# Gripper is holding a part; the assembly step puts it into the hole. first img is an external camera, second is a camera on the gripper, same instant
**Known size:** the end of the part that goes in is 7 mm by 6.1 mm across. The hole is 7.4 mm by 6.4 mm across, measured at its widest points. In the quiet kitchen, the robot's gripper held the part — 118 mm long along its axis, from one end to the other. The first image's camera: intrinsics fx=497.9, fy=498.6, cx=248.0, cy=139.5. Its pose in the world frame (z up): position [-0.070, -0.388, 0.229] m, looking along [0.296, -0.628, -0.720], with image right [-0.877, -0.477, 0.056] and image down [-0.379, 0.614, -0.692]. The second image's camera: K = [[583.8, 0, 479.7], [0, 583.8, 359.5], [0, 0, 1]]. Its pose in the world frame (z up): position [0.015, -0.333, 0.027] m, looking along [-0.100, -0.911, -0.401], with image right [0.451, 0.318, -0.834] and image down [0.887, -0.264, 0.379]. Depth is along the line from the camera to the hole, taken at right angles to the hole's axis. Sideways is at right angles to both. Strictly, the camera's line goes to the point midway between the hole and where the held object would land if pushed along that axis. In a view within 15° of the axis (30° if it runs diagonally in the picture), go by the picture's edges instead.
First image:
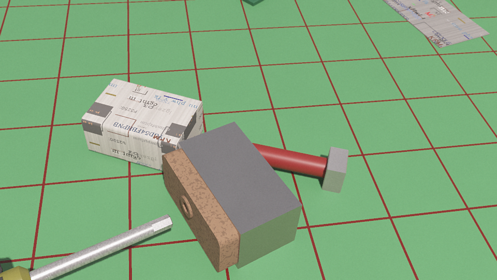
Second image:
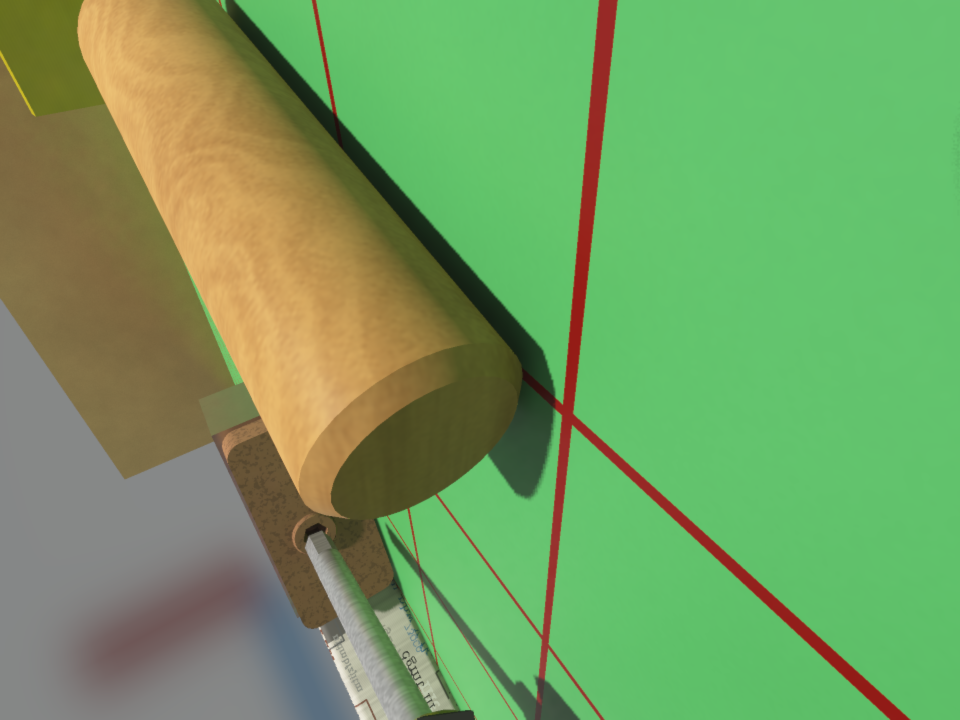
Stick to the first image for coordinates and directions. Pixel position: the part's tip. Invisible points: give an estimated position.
[170, 220]

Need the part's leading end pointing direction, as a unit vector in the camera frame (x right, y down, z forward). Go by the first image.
[0.86, -0.33, 0.40]

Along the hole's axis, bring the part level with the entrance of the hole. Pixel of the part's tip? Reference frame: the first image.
[188, 212]

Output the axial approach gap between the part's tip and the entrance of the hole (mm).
10.1 mm

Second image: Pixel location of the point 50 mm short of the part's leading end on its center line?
[384, 668]

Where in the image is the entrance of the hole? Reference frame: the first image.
[185, 207]

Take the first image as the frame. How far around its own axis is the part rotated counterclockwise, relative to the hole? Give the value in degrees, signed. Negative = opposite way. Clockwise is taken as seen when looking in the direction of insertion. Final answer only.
-6.7

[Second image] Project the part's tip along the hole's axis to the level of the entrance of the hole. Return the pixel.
[307, 524]

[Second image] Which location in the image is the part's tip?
[317, 541]

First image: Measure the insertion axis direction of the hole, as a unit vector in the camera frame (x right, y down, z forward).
[0.85, -0.34, 0.39]

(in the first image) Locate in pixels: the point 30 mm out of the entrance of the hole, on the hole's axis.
[130, 231]

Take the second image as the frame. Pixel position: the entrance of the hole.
[315, 534]

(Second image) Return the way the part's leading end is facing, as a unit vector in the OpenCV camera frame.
[-0.50, -0.23, 0.84]

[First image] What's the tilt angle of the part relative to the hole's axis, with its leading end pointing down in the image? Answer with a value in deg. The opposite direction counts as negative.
0.8

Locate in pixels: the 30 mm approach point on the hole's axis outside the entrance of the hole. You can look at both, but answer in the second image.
[348, 593]

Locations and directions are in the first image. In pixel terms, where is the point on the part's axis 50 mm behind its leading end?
[71, 262]

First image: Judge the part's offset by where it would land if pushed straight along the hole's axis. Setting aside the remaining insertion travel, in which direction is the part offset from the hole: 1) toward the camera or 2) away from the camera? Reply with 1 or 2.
1

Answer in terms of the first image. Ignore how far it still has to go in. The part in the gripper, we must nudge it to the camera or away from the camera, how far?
Away from the camera, 3.0 mm.

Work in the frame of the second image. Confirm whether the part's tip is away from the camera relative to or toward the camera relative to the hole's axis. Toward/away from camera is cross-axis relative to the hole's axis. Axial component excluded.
toward

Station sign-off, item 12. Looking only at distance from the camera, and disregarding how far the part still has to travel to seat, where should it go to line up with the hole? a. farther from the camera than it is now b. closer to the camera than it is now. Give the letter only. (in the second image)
a
